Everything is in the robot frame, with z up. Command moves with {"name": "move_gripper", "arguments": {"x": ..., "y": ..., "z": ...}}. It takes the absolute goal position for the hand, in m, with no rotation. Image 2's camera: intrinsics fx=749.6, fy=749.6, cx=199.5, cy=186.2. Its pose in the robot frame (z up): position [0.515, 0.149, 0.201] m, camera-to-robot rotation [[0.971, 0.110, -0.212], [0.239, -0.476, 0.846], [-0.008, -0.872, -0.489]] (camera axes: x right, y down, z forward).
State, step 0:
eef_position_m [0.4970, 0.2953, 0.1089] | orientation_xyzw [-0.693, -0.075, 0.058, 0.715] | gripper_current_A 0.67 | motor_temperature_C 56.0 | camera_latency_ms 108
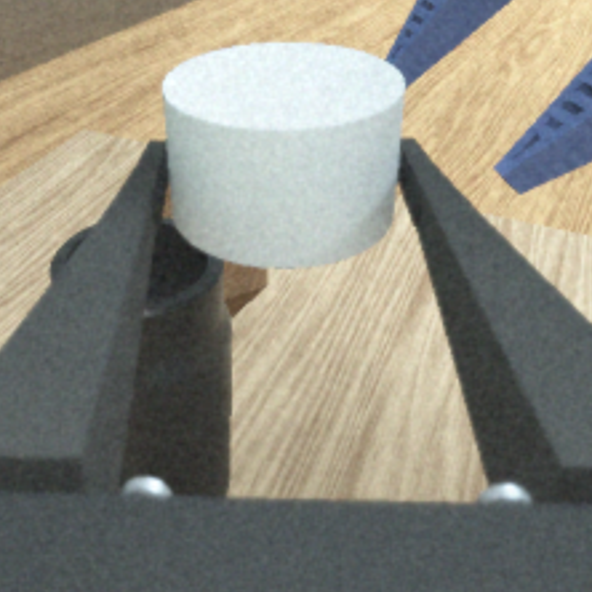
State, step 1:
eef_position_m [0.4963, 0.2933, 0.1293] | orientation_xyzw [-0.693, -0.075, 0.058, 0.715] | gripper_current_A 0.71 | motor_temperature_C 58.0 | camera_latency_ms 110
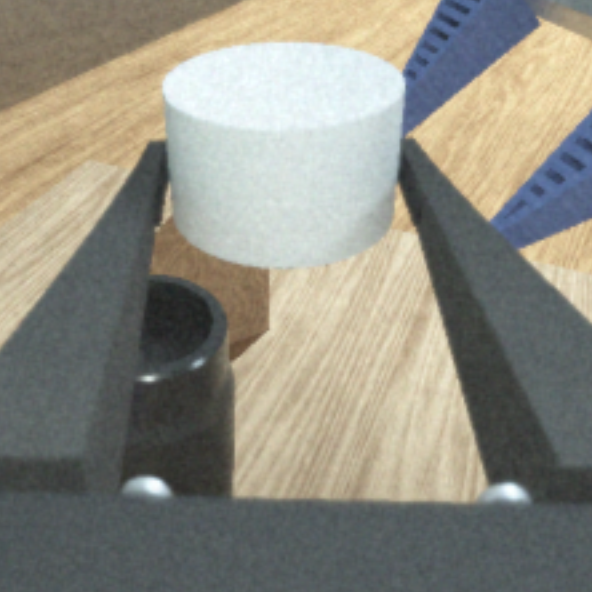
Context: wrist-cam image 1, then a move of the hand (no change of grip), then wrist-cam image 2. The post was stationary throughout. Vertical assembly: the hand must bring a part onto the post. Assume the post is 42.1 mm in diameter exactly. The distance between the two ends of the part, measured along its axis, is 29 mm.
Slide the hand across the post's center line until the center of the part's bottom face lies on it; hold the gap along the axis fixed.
{"name": "move_gripper", "arguments": {"x": 0.4623, "y": 0.2996, "z": 0.1293}}

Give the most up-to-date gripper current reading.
0.71 A

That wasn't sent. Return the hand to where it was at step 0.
{"name": "move_gripper", "arguments": {"x": 0.4970, "y": 0.2953, "z": 0.1089}}
